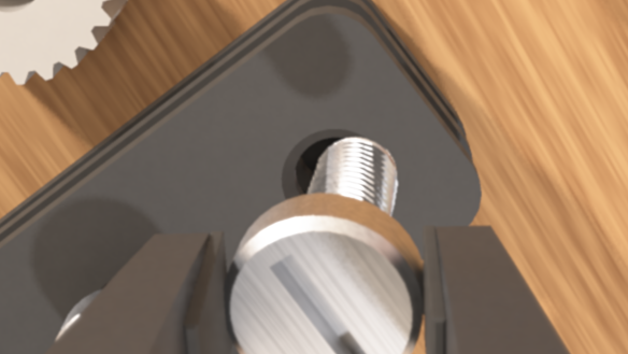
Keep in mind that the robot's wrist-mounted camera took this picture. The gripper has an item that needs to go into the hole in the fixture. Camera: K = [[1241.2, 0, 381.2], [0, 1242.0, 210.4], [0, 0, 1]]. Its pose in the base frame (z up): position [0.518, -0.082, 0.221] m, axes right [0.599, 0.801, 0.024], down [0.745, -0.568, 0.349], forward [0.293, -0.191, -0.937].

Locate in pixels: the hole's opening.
(335, 180)

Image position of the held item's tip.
(357, 174)

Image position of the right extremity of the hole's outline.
(377, 181)

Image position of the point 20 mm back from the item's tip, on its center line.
(343, 228)

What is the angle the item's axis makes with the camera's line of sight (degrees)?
21.2°

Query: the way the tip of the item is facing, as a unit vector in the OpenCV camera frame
[0.07, -0.38, 0.92]

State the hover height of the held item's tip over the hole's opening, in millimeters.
19.4 mm

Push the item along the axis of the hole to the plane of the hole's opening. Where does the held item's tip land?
(356, 135)

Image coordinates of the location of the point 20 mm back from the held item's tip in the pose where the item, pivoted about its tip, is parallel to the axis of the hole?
(358, 223)

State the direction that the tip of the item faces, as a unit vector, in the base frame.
[0.03, 0.10, -0.99]

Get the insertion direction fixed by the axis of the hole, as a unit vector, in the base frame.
[0.00, 0.00, -1.00]

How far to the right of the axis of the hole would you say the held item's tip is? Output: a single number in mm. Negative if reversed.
3.3

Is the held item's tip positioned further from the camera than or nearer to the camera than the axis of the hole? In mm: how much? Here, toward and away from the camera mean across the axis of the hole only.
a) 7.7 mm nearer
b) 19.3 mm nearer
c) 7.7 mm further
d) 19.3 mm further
a

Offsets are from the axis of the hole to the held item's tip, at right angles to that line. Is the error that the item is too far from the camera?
No

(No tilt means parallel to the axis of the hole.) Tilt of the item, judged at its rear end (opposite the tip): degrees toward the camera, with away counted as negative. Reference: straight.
-1.9°

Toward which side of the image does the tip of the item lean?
Right

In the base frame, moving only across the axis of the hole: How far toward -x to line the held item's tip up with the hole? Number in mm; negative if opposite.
-4.0
